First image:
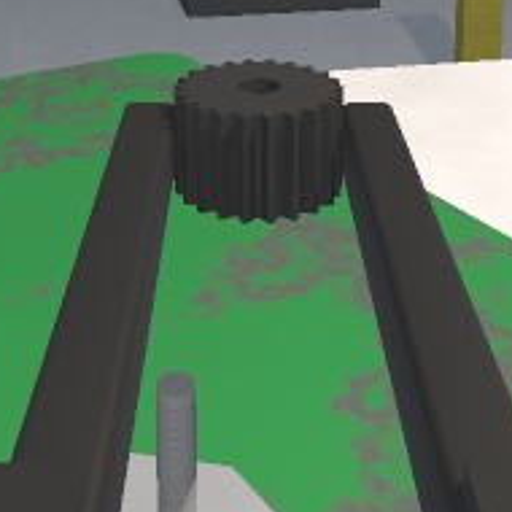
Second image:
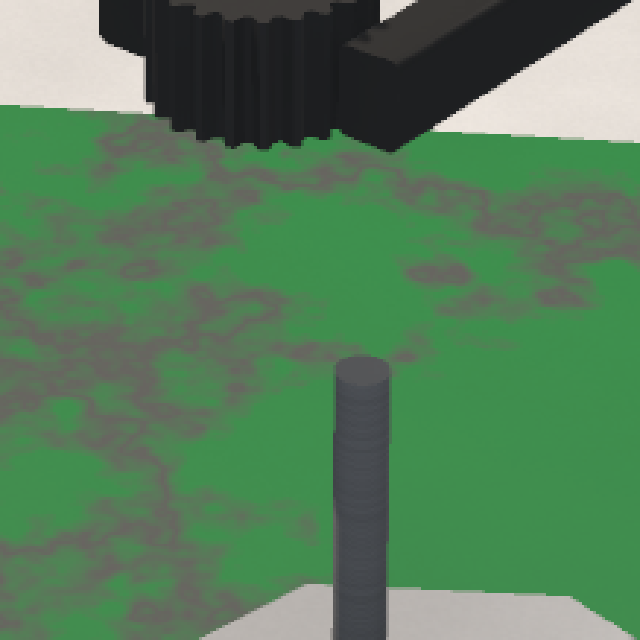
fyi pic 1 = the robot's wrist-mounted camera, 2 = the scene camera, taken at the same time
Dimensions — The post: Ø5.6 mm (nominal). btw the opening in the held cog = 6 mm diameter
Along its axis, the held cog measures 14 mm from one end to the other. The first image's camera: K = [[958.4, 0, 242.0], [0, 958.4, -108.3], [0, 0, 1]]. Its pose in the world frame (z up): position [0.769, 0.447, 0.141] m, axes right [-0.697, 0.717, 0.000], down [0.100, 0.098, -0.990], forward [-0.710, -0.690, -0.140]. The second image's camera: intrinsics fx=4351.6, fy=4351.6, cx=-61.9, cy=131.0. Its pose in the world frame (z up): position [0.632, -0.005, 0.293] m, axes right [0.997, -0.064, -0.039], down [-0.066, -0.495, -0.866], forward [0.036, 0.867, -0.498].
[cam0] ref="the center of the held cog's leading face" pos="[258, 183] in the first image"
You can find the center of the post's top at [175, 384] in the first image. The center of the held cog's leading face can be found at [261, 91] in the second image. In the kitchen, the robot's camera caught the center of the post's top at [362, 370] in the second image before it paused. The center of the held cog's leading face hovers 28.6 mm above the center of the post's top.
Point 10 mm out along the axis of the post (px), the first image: [175, 317]
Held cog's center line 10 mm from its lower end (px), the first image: [258, 113]
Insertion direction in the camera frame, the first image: [0.00, 0.99, 0.14]
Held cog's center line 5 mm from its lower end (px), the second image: [261, 46]
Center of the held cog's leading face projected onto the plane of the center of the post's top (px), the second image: [262, 338]
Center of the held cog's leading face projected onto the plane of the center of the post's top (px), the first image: [257, 376]
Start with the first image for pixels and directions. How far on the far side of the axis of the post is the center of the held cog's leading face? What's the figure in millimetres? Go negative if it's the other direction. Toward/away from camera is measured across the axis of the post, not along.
1.3
